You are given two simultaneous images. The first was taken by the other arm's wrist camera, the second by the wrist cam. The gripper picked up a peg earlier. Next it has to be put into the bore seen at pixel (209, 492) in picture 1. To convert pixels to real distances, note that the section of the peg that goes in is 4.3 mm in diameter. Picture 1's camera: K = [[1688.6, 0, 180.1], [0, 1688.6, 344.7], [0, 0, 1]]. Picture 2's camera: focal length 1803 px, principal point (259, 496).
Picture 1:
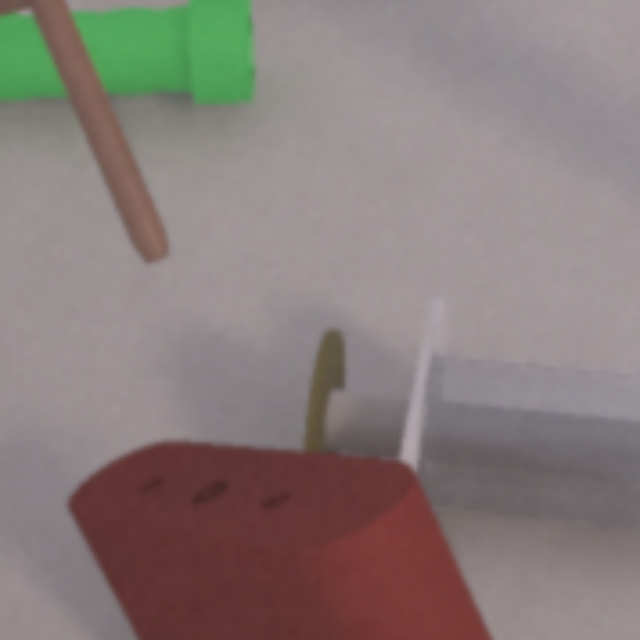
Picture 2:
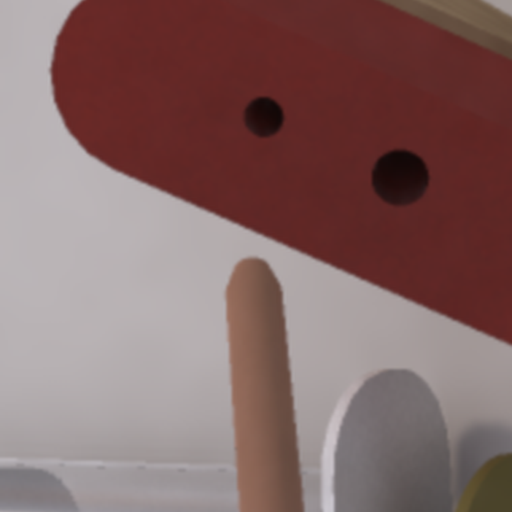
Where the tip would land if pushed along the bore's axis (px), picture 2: (298, 168)
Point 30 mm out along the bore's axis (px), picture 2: (375, 279)
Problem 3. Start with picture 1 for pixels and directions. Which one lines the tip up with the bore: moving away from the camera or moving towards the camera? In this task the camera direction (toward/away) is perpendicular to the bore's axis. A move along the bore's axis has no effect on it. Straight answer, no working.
Away
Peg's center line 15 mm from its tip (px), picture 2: (262, 398)
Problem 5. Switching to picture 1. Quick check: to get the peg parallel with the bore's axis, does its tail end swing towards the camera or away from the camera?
Towards
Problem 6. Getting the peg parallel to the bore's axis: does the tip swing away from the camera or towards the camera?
Away
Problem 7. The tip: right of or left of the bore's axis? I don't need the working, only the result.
Right
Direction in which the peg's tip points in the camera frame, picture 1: [0.40, 0.91, -0.08]
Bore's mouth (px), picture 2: (400, 177)
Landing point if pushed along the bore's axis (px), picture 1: (268, 483)
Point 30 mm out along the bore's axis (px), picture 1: (105, 284)
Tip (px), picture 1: (158, 259)
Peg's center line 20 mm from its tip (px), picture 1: (91, 104)
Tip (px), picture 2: (252, 273)
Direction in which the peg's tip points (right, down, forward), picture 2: [-0.05, -0.68, 0.73]
